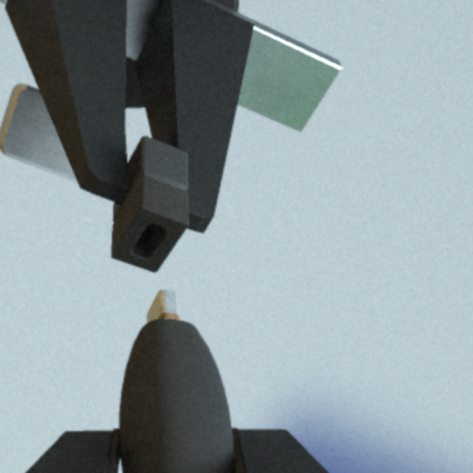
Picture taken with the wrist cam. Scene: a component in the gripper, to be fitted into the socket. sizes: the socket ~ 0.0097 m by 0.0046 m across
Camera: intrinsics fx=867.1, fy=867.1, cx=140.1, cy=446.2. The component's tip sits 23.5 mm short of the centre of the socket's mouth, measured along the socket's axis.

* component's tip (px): (160, 304)
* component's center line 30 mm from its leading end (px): (175, 440)
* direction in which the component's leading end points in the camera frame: [-0.07, -0.86, 0.51]
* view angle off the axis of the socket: 44°
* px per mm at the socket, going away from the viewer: 3.5

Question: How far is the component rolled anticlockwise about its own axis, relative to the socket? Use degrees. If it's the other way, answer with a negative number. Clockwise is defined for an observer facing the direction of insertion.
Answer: +6

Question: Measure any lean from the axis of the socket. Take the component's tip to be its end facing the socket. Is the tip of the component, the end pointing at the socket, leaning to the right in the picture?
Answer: No

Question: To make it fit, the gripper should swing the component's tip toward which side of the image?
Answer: Right

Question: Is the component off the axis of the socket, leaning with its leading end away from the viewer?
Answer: no

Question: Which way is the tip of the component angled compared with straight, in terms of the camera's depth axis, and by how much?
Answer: Toward the camera, 2°

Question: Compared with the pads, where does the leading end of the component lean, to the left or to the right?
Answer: left

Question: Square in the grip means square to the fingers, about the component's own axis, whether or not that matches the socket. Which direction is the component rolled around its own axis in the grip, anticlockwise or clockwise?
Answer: clockwise

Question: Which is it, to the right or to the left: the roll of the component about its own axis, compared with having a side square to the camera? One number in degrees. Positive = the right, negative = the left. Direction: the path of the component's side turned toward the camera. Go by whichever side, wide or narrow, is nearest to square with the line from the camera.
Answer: +24

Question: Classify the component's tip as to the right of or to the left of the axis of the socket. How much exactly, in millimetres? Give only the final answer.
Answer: right, 2.5 mm

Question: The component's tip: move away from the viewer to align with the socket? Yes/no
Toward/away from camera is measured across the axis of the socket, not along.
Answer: yes

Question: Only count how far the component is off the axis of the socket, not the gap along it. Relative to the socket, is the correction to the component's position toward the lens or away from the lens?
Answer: Away from the lens
